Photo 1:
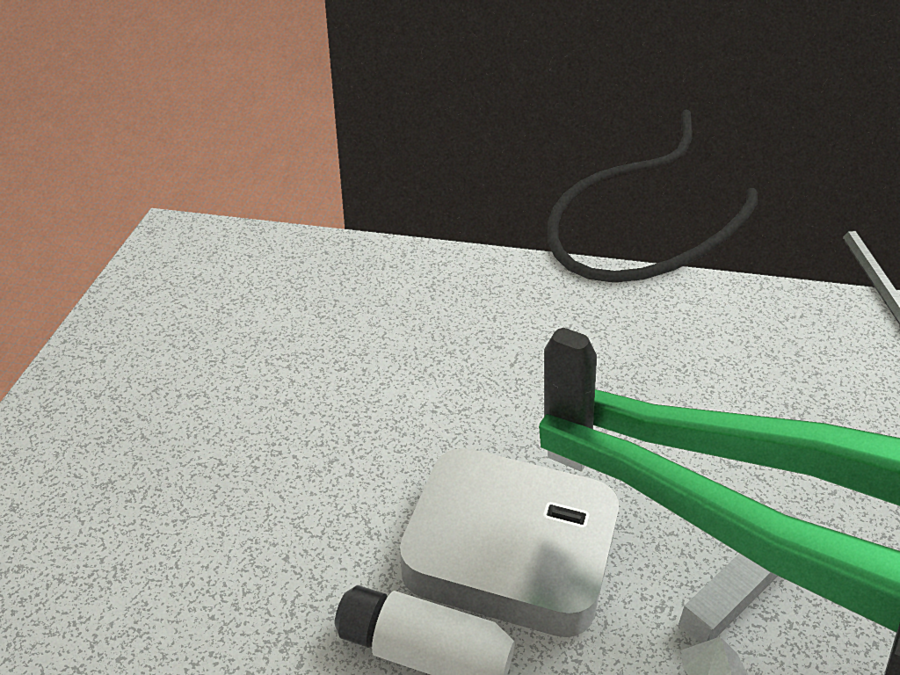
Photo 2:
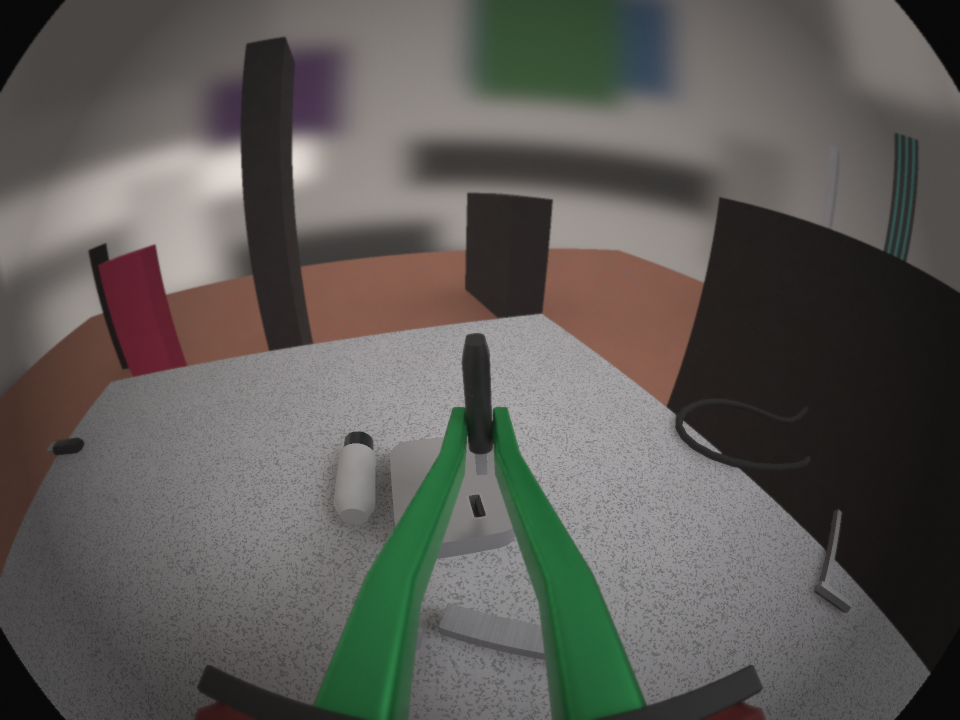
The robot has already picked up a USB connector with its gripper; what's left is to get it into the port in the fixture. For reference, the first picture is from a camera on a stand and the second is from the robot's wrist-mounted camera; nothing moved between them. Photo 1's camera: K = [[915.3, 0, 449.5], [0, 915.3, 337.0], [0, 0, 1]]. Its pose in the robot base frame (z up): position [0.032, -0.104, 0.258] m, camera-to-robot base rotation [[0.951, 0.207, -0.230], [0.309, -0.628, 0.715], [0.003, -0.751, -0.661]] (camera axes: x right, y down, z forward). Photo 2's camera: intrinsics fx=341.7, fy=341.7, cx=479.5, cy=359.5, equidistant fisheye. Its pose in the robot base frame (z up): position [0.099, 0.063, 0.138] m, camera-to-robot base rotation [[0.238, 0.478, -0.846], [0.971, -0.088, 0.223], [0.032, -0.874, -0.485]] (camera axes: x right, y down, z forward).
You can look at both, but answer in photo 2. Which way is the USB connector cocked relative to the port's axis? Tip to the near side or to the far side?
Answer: near side
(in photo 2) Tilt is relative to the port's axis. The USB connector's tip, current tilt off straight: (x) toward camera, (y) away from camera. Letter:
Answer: x
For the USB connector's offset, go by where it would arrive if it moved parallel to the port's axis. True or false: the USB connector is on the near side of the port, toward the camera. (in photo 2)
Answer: False
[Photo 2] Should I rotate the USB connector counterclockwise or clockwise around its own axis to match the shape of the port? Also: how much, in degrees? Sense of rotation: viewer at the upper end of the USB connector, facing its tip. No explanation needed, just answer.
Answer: counterclockwise, 14 deg
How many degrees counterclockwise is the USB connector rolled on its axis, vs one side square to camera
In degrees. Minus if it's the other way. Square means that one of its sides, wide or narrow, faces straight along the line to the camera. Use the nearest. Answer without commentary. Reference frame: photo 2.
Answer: -2
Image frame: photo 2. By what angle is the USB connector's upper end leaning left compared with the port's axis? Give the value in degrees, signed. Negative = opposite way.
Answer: 5
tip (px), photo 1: (567, 460)
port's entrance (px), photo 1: (566, 514)
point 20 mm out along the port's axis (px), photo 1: (571, 475)
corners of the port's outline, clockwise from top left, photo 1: (549, 504), (586, 513), (583, 525), (545, 515)
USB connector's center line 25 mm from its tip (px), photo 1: (568, 407)
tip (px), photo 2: (482, 464)
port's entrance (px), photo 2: (476, 505)
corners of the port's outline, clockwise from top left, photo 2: (468, 495), (479, 494), (486, 515), (474, 518)
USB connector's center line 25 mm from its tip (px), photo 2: (479, 414)
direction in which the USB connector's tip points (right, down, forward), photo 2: [0.05, 0.89, 0.45]
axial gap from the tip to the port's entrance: 24.2 mm
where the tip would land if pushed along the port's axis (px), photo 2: (480, 501)
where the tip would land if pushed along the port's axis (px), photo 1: (561, 508)
